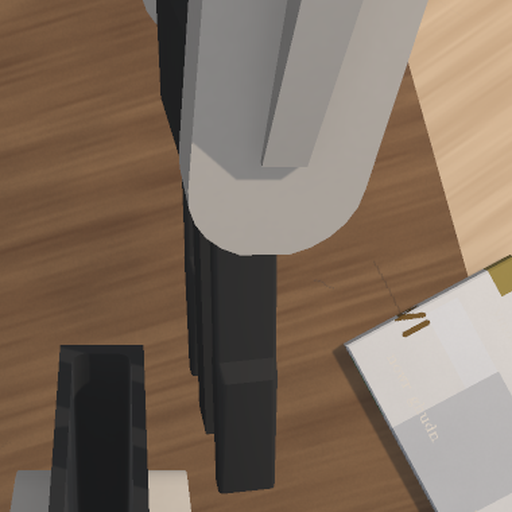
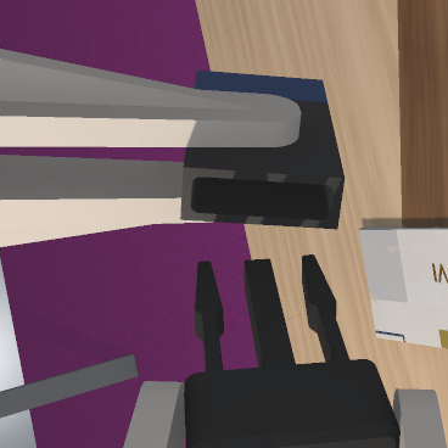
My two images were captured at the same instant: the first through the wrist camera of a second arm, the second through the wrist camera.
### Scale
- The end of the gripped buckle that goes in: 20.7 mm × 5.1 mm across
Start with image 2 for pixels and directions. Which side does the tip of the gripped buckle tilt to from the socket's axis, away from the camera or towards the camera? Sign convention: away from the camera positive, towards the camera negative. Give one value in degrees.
3
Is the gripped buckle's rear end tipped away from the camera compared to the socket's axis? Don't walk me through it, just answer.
No
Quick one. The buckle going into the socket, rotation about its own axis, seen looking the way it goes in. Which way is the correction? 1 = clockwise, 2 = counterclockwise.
1
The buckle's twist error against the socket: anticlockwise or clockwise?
The twist error is anticlockwise.
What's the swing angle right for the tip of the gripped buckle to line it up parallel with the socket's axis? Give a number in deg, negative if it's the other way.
5
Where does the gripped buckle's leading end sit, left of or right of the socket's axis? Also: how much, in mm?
Left, 1.2 mm
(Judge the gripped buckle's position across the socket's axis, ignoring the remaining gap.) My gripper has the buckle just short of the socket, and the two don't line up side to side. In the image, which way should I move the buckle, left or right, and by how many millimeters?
Right, 1.2 mm
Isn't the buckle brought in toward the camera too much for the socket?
No
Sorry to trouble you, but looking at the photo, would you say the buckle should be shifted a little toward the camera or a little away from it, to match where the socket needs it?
toward
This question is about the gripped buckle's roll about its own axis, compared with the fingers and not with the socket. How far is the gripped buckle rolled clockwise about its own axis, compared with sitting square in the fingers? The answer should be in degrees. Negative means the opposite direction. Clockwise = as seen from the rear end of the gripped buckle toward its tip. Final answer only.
-1
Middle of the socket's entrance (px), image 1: [100, 430]
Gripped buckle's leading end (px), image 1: [228, 420]
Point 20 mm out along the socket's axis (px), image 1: [98, 271]
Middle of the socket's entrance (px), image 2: [262, 199]
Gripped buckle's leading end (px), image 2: [256, 272]
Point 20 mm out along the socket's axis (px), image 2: [265, 270]
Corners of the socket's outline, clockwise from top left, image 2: [192, 176], [334, 185], [329, 221], [190, 212]
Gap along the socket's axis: 1.1 mm
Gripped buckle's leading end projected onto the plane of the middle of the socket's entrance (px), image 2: [256, 268]
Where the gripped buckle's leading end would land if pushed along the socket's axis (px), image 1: [227, 428]
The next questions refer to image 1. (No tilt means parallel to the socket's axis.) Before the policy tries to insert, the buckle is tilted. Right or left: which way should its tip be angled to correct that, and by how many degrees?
Left, 4 degrees
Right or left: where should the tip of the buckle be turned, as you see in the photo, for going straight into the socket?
left
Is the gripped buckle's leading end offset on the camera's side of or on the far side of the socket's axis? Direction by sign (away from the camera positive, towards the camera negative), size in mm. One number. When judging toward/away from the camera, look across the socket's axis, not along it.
1.1
